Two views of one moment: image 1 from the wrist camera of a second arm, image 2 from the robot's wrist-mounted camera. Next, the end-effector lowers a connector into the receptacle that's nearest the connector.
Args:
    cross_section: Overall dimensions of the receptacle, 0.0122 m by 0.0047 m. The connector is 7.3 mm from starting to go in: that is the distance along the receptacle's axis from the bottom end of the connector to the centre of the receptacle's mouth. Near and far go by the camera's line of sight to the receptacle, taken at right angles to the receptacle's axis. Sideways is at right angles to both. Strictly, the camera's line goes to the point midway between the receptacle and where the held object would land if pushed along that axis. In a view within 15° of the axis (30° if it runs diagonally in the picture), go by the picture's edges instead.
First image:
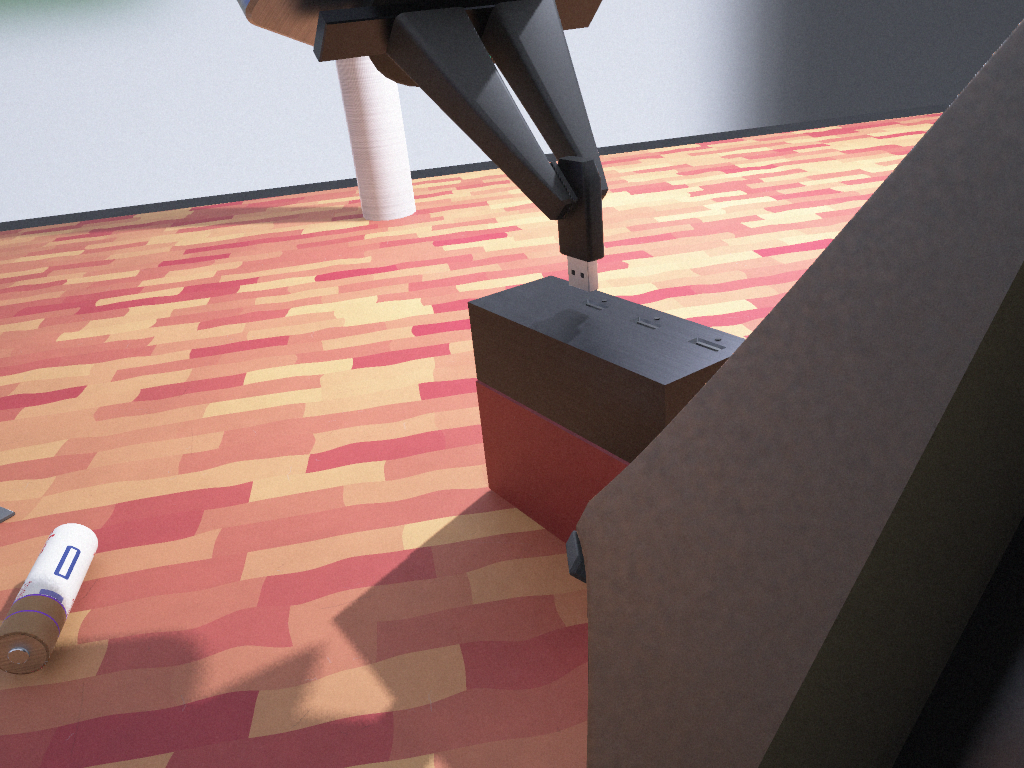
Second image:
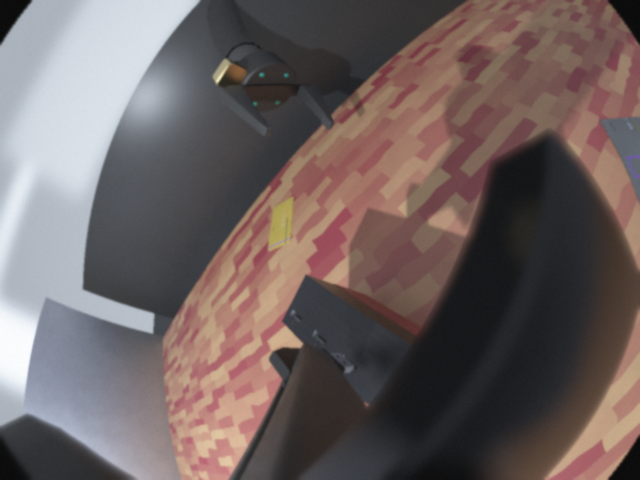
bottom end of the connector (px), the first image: (583, 287)
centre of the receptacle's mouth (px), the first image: (593, 304)
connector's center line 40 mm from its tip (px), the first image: (577, 176)
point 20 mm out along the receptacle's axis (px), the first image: (591, 252)
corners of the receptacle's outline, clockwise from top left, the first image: (578, 302), (588, 299), (609, 307), (599, 310)
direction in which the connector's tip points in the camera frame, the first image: [0.09, 0.90, 0.43]
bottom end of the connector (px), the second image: (345, 362)
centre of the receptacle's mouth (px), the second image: (348, 364)
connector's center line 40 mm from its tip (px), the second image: (289, 365)
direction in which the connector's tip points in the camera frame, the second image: [0.65, 0.35, 0.67]
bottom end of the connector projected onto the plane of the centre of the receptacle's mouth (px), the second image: (352, 361)
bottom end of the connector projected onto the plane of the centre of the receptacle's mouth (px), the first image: (584, 306)
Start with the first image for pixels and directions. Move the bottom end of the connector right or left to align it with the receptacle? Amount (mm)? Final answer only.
right, 3.4 mm
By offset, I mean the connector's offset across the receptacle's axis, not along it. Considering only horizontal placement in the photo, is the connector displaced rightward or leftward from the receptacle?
It's displaced leftward.
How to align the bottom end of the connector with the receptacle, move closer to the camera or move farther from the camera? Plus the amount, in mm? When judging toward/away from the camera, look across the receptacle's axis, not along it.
farther, 0.8 mm
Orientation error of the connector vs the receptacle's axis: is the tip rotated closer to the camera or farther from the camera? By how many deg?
0.0 degrees
